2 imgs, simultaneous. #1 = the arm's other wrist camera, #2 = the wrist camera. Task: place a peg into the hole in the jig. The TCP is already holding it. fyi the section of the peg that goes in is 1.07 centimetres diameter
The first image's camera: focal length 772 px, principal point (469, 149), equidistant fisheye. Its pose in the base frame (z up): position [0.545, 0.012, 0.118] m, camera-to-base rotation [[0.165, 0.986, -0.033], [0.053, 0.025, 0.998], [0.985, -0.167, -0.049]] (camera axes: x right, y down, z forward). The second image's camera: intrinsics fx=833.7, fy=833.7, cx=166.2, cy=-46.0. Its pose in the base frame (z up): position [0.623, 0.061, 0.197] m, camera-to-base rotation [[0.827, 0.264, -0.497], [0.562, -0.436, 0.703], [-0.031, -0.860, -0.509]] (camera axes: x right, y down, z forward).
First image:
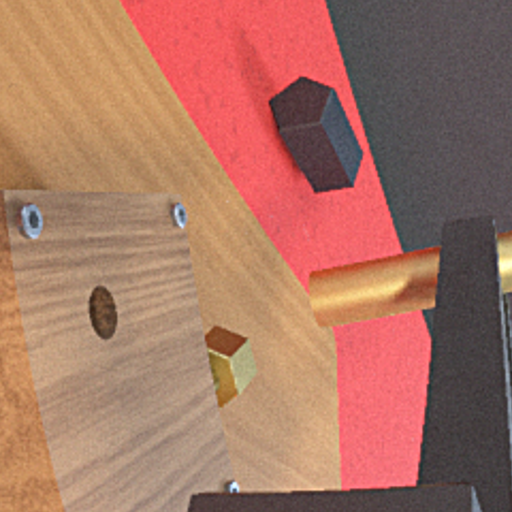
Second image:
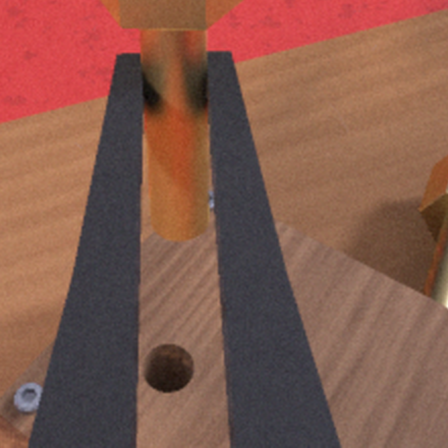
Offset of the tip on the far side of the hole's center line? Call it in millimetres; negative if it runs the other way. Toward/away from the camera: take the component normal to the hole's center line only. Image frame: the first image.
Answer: 2
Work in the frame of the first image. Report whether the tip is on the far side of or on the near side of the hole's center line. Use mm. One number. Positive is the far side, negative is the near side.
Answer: 2
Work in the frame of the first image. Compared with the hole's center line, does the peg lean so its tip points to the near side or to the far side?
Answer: Near side
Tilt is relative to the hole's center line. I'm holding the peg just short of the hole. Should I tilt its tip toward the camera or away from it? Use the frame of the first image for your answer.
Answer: Away from the camera.
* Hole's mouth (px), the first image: (103, 312)
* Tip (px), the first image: (317, 299)
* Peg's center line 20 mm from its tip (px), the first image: (423, 279)
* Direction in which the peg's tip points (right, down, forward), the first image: [-0.98, 0.21, 0.00]
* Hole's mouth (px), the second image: (168, 367)
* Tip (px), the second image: (179, 219)
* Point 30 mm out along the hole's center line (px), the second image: (163, 271)
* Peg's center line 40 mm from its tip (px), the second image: (172, 31)
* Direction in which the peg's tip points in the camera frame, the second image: [0.04, 0.89, 0.45]
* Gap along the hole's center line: 44 mm
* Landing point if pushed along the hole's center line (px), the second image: (184, 367)
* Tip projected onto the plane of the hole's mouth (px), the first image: (110, 324)
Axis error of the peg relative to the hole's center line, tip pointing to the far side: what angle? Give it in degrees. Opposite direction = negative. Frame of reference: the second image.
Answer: -4
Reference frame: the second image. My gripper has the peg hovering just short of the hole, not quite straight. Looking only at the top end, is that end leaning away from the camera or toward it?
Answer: Away from the camera.
